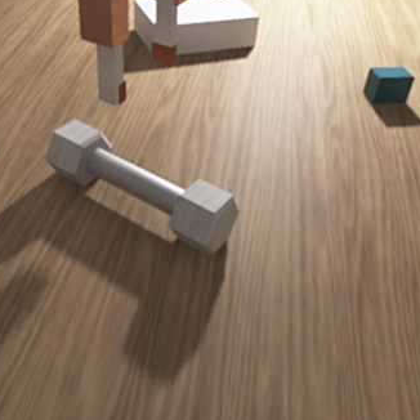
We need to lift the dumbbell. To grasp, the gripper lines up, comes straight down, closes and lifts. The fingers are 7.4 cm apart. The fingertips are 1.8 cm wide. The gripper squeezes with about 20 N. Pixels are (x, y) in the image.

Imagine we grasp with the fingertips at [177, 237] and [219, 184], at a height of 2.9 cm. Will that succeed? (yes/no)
no
